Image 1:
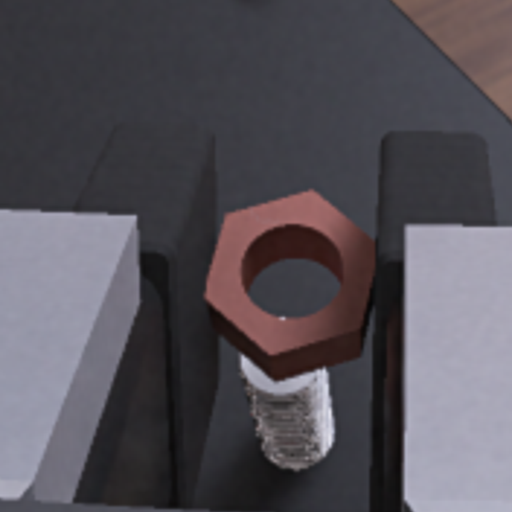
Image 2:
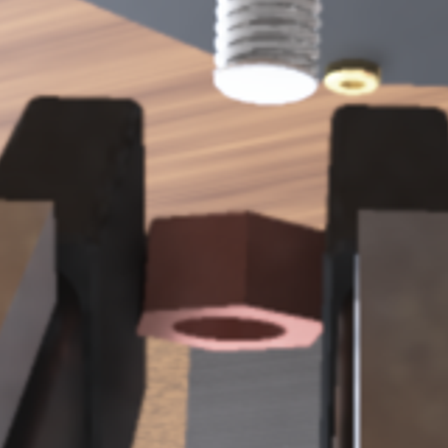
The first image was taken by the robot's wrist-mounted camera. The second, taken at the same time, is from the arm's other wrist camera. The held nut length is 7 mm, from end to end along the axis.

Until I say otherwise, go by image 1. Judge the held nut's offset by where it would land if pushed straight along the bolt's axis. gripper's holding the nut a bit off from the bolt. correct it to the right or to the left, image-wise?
to the left

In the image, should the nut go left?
Yes

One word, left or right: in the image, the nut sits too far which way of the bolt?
right
